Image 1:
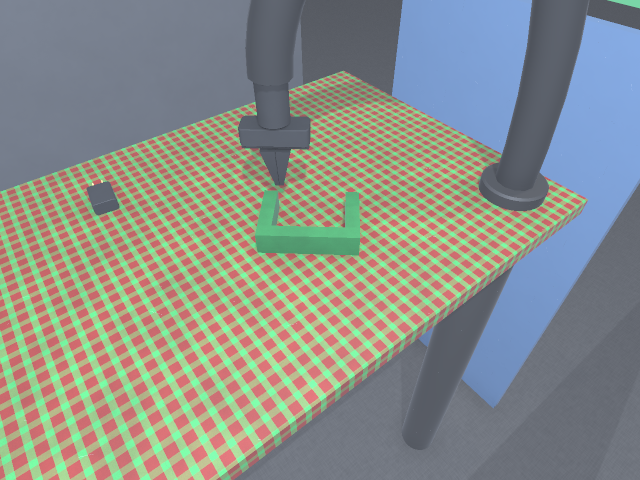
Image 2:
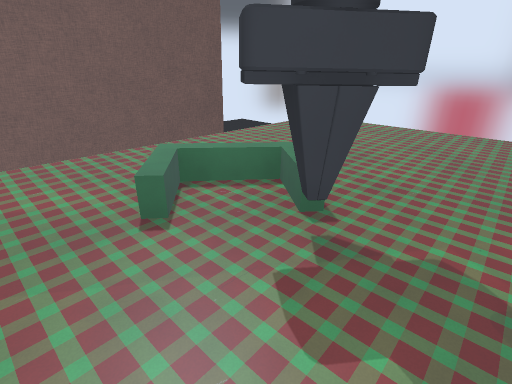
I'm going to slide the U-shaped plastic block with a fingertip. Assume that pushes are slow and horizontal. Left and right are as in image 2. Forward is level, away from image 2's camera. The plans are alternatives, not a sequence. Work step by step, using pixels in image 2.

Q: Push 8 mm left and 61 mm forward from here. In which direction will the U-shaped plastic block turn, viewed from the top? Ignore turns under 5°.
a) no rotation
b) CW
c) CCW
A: Center of mass: [231, 168]
Path: [314, 196] to [290, 165]
Looking along the push, its line passes 45 mm right of the center of mass.
Pushing on the right turns it counterclockwise.
Answer: c

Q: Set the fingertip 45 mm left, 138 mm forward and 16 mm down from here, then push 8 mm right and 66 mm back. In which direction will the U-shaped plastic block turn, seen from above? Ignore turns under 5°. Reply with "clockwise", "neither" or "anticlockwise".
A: Center of mass: [231, 168]
Path: [246, 157] to [253, 178]
Looking along the push, its line passes 18 mm left of the center of mass.
Pushing on the left turns it clockwise.
Answer: clockwise

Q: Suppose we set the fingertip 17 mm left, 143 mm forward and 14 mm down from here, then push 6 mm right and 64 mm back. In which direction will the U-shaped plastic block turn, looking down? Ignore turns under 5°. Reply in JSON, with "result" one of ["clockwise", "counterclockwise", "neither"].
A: Center of mass: [231, 168]
Path: [272, 155] to [283, 175]
Looking along the push, its line passes 45 mm left of the center of mass.
Pushing on the left turns it clockwise.
Answer: {"result": "clockwise"}

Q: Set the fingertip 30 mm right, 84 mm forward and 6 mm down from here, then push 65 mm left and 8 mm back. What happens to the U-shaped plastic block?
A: Center of mass: [231, 168]
Path: [330, 164] to [255, 166]
Looking along the push, its line passes 1 mm left of the center of mass.
That leaves almost no lever to turn it.
Answer: It slides along with almost no turn.

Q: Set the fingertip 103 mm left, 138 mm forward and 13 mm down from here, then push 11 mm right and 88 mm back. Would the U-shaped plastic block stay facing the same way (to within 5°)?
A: Center of mass: [231, 168]
Path: [191, 153] to [182, 184]
Looking along the push, its line passes 39 mm right of the center of mass.
Pushing on the right turns it counterclockwise.
Answer: No.
